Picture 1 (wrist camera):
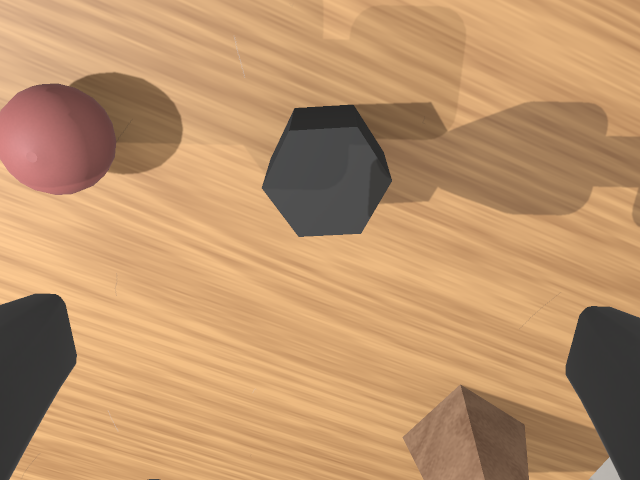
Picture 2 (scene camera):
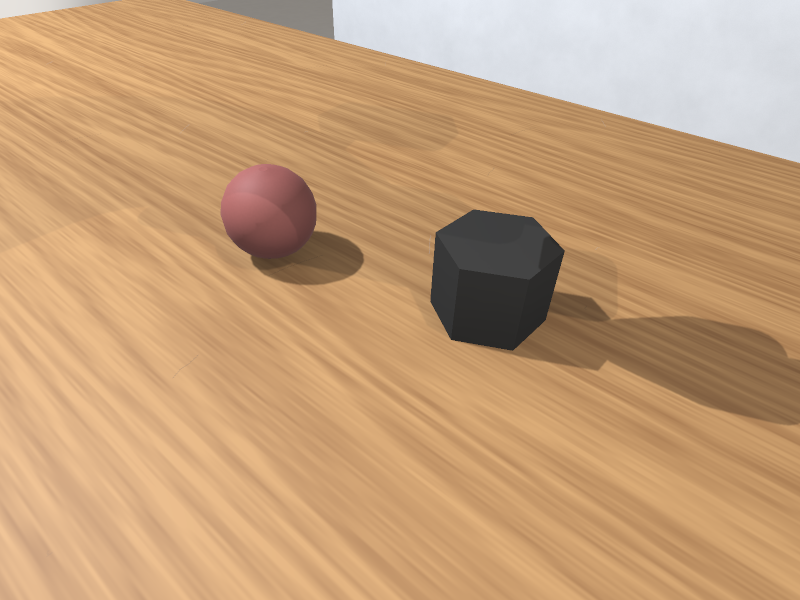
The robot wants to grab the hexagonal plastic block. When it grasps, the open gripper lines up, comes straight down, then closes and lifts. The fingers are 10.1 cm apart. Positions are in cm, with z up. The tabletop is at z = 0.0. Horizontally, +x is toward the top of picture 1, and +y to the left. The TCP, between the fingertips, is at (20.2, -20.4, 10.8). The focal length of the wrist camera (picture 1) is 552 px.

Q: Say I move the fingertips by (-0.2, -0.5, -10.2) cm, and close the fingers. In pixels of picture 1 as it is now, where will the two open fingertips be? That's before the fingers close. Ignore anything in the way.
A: (202, 172) and (475, 177)

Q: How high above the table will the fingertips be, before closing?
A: 0.6 cm

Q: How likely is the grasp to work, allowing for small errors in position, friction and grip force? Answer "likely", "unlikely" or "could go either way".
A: likely
